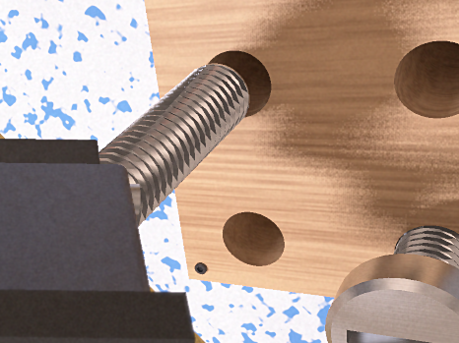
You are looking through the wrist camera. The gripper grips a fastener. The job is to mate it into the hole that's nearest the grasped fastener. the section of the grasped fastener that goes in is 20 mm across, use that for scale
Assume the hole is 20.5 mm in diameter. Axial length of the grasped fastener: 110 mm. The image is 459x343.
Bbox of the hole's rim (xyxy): [202, 50, 271, 117]
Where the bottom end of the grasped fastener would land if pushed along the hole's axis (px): [226, 86]
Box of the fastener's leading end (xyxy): [188, 64, 248, 124]

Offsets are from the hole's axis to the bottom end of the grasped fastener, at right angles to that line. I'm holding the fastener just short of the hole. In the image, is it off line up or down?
down

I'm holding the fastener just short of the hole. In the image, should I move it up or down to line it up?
up

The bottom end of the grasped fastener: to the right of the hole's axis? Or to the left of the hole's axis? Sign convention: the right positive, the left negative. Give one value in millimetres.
-2.8

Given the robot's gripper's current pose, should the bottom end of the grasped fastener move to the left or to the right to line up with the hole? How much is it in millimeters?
Right, 2.8 mm
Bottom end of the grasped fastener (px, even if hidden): [218, 95]
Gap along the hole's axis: 6.5 mm
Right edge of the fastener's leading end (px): [248, 103]

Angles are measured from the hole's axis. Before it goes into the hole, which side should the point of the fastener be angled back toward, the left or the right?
It should be angled back toward the left.

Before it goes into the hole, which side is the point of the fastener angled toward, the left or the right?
It's angled toward the right.
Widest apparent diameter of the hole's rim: 71 px
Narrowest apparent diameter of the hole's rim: 64 px
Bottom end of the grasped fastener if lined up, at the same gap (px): [228, 93]
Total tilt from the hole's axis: 2.1°
